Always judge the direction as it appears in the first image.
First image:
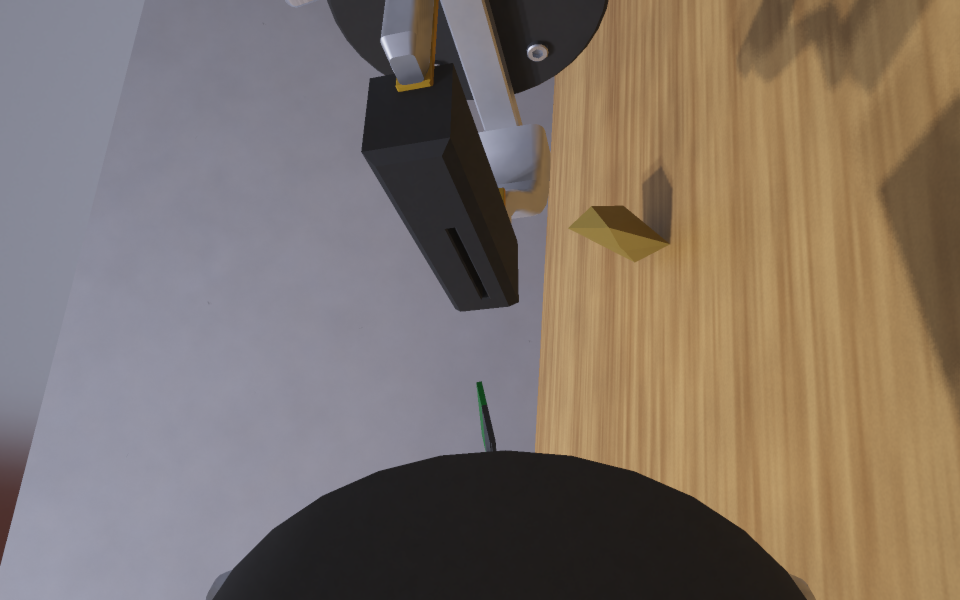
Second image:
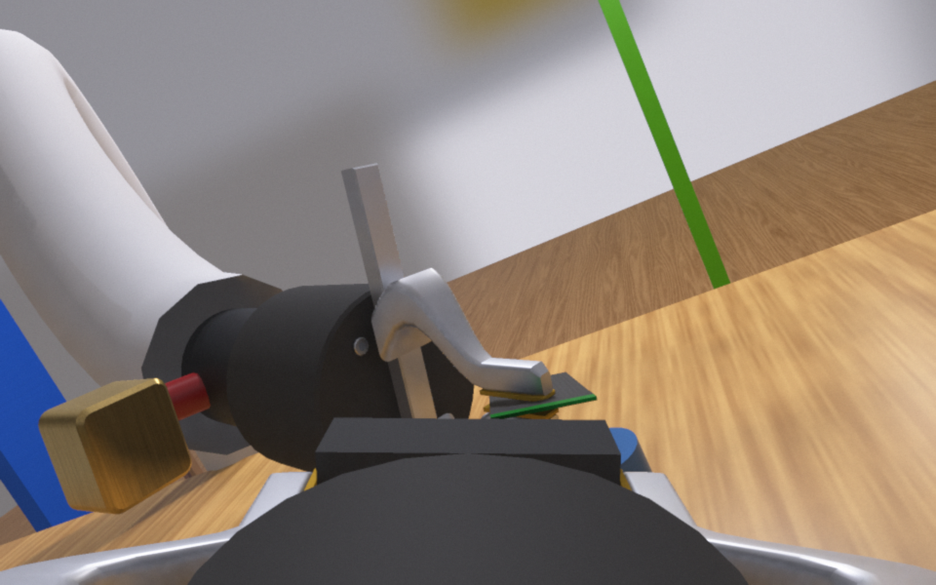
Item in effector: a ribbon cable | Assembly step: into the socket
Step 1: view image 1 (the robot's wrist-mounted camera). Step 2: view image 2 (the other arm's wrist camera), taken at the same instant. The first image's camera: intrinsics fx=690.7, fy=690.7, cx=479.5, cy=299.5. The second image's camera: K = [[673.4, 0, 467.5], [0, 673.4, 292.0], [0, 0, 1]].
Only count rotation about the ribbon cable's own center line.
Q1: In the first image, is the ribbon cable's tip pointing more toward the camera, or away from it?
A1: away
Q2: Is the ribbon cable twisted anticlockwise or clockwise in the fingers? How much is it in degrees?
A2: 0°
